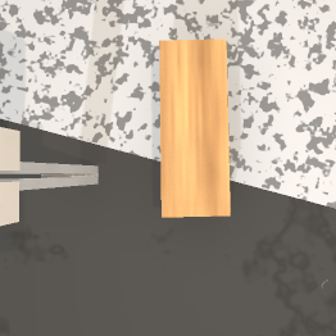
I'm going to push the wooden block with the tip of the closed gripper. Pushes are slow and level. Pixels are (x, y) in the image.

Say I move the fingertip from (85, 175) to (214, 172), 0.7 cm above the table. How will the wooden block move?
It slides, and turns counterclockwise by about 35° (seen from above).

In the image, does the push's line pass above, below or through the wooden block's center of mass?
Below it

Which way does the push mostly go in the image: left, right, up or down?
right
